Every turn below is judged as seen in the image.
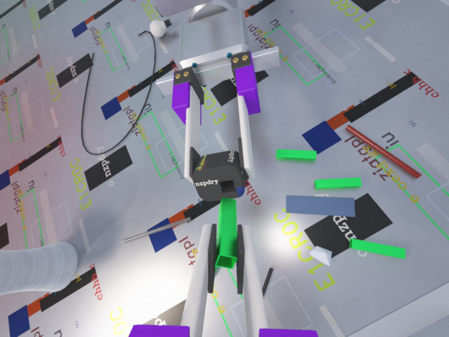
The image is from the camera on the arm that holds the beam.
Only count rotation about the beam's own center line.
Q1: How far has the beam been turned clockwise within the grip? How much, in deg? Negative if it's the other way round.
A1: 13
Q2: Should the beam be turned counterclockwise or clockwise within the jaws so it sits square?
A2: counterclockwise
